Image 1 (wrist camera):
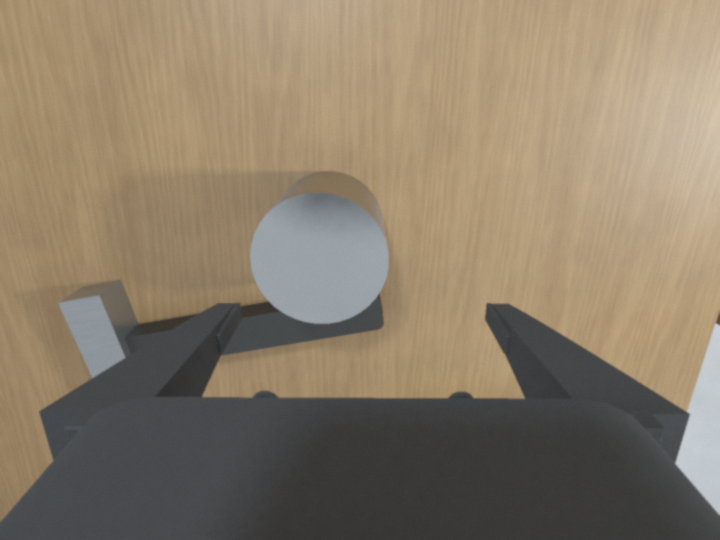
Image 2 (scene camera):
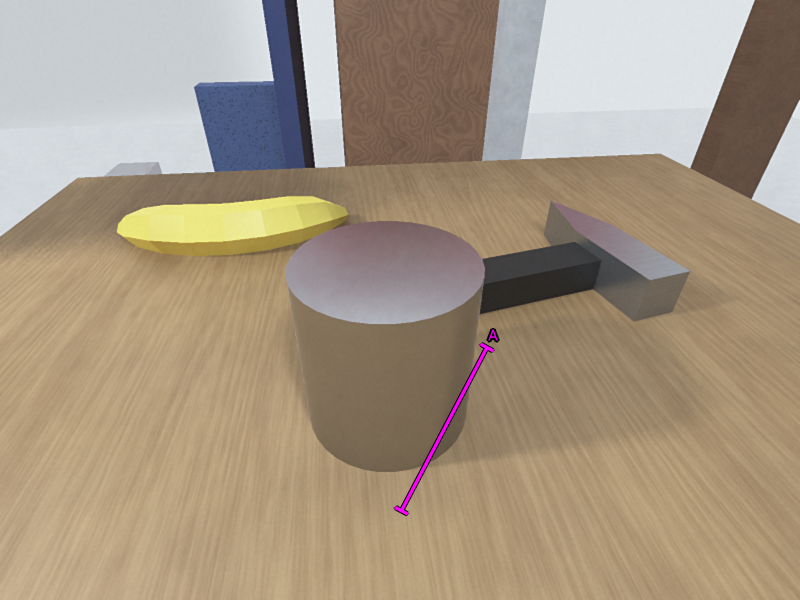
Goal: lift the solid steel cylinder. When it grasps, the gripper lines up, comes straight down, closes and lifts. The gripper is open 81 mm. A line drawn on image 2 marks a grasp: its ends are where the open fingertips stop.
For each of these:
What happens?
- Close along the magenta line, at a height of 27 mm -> It slips out as the fingers close.
